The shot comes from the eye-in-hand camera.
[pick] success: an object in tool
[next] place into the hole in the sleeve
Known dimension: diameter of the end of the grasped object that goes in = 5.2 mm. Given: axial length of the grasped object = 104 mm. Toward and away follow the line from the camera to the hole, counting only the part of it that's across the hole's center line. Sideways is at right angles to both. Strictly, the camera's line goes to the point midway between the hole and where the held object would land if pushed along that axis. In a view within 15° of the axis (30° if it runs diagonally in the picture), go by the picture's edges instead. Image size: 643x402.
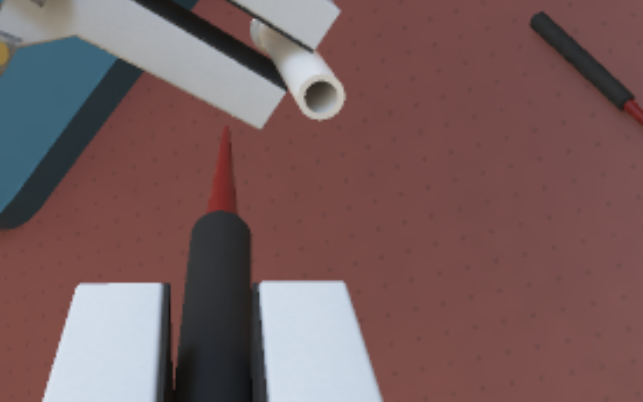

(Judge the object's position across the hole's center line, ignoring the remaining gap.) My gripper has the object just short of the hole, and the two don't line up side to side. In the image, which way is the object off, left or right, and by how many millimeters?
Left, 17 mm

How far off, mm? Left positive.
17 mm

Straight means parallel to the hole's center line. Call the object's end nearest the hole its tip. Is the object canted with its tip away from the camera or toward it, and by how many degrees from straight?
Tip away from the camera, 4°

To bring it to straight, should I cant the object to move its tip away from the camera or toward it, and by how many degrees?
Tip toward the camera, 4°

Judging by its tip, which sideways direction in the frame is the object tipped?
Right

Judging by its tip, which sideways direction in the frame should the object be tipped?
Left

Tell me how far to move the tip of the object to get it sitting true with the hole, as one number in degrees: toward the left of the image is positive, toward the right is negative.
6°
